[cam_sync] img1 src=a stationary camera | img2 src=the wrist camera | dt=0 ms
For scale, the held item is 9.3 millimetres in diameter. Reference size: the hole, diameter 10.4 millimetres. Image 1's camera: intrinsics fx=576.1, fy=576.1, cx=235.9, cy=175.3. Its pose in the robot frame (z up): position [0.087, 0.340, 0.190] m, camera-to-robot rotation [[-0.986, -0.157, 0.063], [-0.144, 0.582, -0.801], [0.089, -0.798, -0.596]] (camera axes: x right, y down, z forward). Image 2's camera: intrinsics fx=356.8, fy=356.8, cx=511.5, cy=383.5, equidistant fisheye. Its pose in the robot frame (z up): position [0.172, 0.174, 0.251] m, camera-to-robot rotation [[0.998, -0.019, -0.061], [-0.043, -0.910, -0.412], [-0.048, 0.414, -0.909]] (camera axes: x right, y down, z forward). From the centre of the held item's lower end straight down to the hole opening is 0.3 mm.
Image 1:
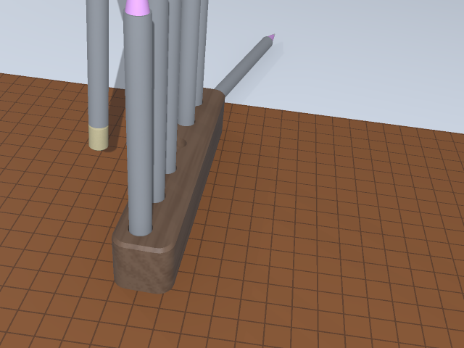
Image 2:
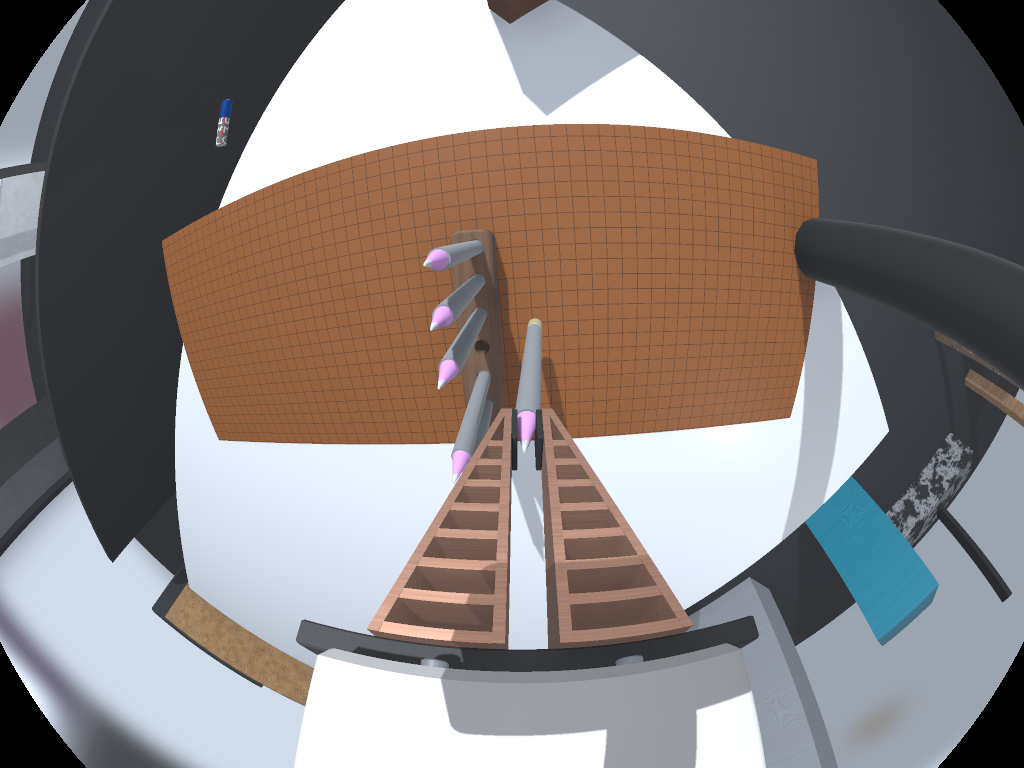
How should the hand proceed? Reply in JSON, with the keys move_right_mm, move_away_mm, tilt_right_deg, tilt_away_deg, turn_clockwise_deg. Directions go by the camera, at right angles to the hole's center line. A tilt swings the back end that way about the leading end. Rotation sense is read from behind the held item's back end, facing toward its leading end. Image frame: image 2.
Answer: {"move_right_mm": -31.4, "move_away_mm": 22.4, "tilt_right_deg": 2, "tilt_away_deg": -2, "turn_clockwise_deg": 0}
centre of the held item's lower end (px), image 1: (98, 146)
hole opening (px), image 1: (176, 142)
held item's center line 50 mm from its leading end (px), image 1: (97, 52)
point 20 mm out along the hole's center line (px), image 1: (177, 108)
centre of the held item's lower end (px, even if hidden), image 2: (535, 324)
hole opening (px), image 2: (482, 347)
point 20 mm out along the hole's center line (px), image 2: (477, 357)
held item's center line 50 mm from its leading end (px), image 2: (532, 352)
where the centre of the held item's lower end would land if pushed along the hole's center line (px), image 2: (535, 324)
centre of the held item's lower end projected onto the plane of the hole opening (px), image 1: (98, 147)
